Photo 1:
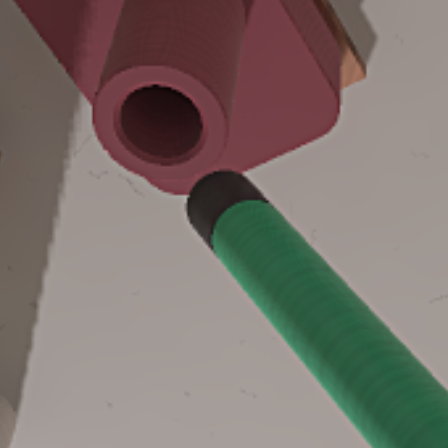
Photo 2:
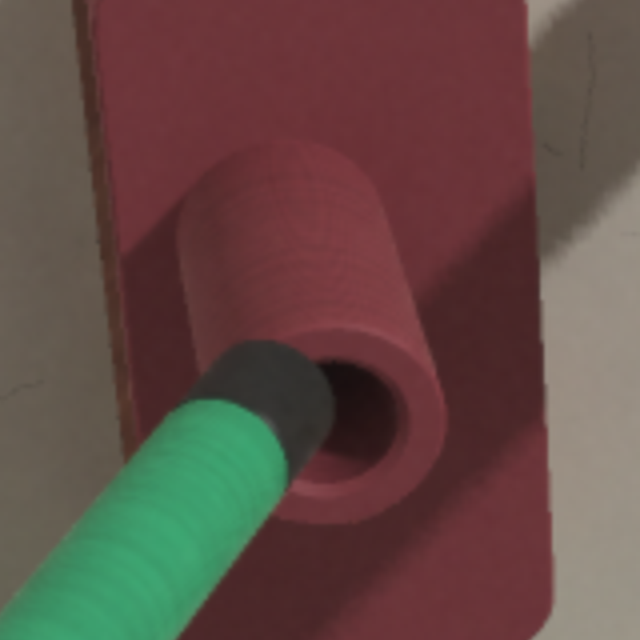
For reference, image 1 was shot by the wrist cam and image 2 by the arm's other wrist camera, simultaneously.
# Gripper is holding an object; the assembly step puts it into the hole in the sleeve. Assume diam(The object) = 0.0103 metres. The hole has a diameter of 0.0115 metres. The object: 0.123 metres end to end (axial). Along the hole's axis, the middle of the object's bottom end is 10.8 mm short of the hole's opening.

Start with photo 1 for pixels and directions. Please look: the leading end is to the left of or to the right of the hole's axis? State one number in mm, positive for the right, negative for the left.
9.9

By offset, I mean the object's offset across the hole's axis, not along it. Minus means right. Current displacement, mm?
-9.9 mm

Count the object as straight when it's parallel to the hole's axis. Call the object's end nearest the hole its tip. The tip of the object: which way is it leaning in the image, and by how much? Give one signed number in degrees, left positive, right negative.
21°

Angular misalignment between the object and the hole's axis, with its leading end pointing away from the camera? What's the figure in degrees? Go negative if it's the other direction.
14

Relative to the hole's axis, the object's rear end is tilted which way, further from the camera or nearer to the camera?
Nearer

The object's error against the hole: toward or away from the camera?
Away
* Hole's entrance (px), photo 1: x=160, y=124
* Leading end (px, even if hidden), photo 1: x=220, y=202
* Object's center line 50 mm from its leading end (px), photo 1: x=360, y=363
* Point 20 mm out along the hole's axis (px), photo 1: x=144, y=197
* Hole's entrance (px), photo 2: x=328, y=427
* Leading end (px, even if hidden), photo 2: x=273, y=395
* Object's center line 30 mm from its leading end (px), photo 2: x=133, y=570
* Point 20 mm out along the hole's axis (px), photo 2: x=359, y=553
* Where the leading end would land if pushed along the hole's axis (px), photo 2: x=259, y=332
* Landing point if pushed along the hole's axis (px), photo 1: x=226, y=164

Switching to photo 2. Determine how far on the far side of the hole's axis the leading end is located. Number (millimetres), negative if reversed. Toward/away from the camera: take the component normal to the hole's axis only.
-9.9

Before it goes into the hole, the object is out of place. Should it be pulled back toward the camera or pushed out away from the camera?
Pushed out

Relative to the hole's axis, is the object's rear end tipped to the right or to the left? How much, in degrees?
Left, 23°
